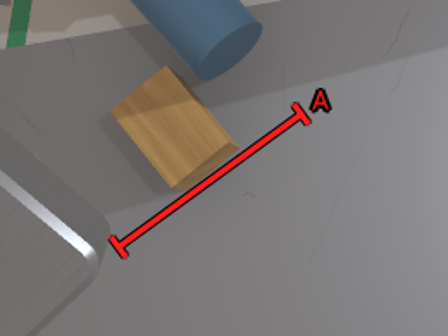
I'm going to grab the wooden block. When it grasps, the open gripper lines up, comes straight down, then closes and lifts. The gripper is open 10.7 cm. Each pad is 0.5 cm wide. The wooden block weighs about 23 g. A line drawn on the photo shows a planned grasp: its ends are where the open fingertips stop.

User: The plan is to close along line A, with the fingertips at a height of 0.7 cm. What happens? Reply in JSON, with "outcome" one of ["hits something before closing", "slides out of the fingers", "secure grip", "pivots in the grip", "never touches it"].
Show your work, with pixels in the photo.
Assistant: Open fingertips: (118, 247) and (301, 114)
Way in: clear.
Between the pads: nothing. They close 0.2 cm to the side of it.
Answer: {"outcome": "never touches it"}
